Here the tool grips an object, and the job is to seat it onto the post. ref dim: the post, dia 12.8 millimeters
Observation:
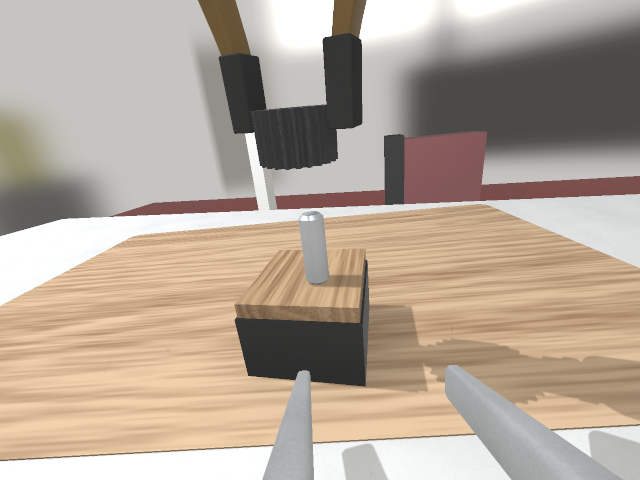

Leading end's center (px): (299, 160)
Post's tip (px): (310, 213)
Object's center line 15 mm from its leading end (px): (295, 125)
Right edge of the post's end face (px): (319, 212)
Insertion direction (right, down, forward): [0.10, 0.93, 0.35]
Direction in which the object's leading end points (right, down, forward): [0.08, 0.89, 0.45]
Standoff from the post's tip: 26.4 mm
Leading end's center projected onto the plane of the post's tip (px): (305, 216)

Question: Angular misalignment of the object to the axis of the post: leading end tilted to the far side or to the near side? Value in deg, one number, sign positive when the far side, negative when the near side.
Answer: 6

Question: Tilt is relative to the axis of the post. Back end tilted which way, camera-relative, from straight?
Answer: Toward the camera.

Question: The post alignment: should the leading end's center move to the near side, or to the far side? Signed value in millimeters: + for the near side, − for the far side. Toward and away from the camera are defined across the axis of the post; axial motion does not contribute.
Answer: -4.3
